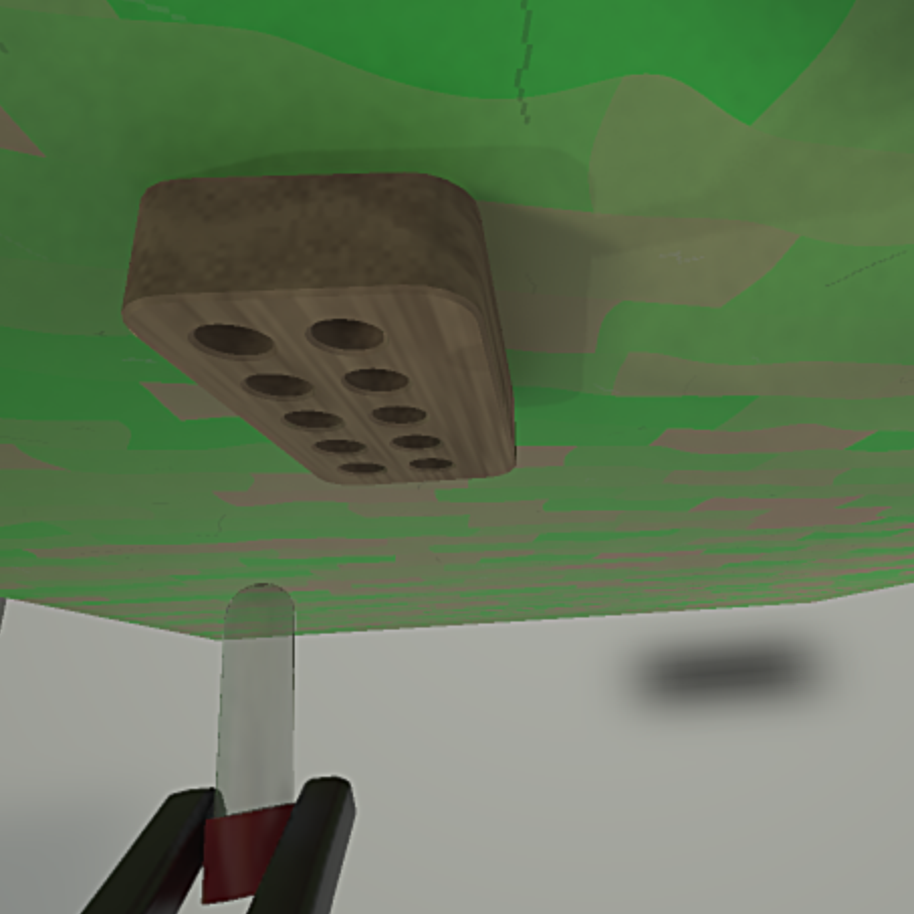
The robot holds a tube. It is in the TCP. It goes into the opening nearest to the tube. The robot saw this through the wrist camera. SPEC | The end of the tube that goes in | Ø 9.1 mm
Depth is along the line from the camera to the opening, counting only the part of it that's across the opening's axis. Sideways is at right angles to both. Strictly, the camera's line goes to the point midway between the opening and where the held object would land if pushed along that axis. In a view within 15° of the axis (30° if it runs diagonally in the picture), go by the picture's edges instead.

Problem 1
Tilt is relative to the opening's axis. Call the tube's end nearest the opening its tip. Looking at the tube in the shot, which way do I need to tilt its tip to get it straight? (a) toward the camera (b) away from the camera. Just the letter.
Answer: a
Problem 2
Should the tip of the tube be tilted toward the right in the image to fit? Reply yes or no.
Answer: yes
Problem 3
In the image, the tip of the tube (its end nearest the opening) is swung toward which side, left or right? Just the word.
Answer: left
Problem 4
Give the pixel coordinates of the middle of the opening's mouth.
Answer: (279, 388)
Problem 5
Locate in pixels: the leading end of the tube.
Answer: (261, 584)
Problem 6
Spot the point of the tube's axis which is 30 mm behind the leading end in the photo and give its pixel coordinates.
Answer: (254, 814)
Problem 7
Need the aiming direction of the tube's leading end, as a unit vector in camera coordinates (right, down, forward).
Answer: [-0.17, -0.90, 0.39]
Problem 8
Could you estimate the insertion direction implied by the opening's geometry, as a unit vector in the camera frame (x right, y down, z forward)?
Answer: [-0.08, -0.94, 0.32]
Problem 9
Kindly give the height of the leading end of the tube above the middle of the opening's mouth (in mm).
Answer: 31.3 mm
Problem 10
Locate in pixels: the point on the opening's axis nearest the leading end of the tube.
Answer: (263, 584)
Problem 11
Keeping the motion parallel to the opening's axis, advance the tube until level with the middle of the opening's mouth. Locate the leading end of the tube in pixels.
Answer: (277, 388)
